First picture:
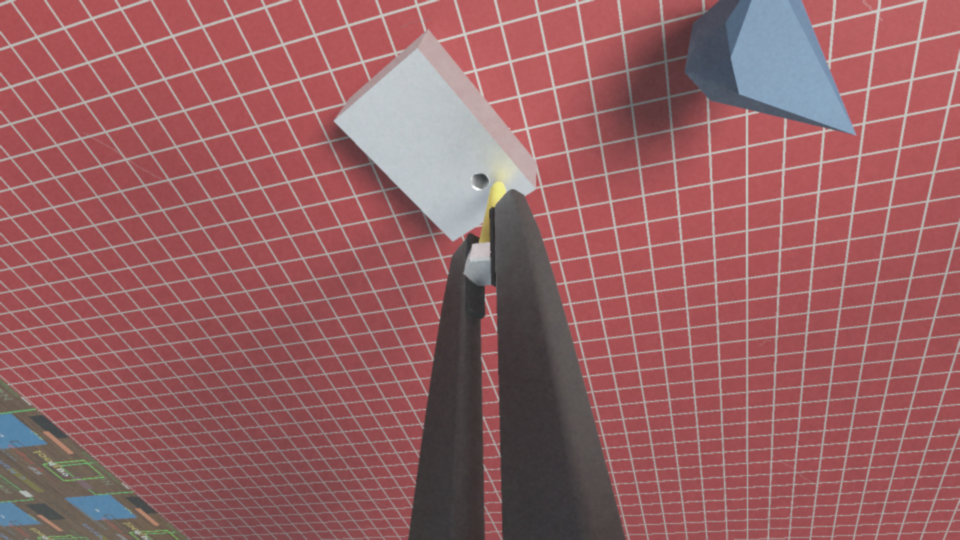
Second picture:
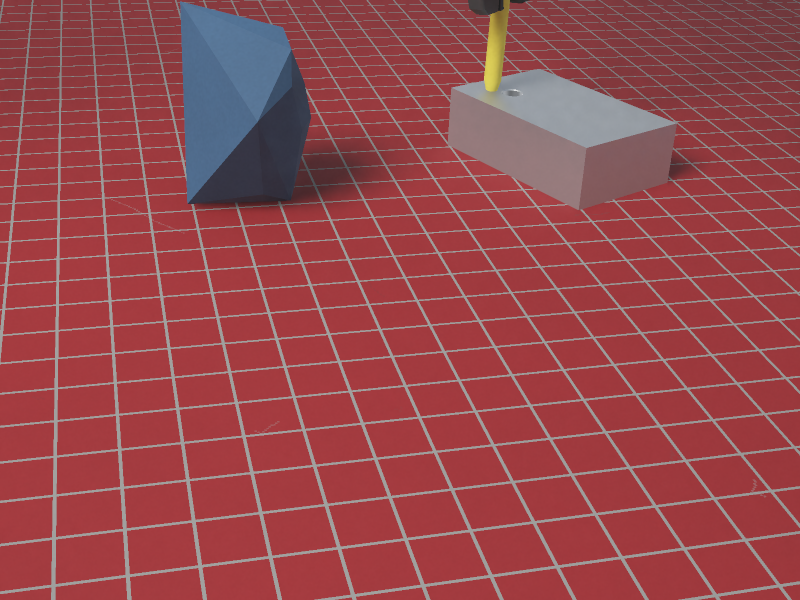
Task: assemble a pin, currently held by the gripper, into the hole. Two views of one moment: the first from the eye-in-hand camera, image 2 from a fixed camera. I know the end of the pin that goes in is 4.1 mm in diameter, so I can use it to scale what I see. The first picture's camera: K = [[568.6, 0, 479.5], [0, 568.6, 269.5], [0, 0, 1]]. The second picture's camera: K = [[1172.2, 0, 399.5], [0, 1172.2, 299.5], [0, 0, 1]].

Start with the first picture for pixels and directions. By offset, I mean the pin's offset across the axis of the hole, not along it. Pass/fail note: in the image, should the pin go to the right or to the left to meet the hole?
To the left
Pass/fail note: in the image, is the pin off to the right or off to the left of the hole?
Off to the right
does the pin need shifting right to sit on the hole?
no
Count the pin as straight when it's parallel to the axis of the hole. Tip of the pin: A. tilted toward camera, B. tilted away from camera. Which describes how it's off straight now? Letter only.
B
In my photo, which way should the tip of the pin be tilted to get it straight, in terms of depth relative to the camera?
Toward the camera
